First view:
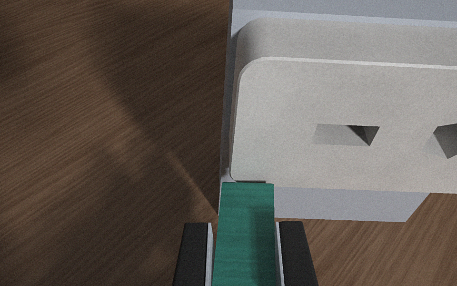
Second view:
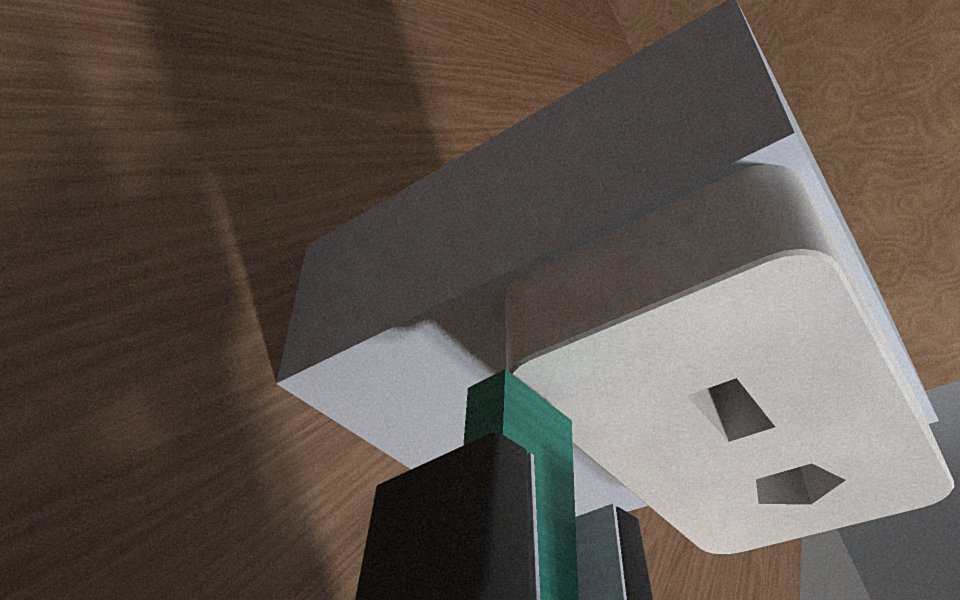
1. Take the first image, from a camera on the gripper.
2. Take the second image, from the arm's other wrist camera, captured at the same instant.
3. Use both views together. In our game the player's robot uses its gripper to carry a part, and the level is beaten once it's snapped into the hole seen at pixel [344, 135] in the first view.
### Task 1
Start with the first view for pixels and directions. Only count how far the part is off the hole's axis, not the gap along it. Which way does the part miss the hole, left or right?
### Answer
left
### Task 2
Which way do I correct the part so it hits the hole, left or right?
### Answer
right
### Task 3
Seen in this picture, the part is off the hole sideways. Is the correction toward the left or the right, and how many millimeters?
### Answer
Toward the right, 31.5 mm
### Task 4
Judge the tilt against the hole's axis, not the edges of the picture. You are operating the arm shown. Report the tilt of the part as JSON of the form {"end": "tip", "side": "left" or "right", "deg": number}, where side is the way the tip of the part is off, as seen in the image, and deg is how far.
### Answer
{"end": "tip", "side": "right", "deg": 3}
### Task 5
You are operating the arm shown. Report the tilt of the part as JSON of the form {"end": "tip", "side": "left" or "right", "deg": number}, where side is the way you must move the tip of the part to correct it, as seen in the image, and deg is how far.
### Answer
{"end": "tip", "side": "left", "deg": 3}
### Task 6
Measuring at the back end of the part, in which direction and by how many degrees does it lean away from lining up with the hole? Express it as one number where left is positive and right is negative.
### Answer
+3°
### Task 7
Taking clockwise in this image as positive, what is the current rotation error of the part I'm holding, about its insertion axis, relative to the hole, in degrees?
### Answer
-6°
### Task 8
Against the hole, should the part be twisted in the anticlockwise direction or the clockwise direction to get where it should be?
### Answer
clockwise
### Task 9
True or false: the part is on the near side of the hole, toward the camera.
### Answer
False
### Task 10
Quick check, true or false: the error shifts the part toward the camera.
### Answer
False
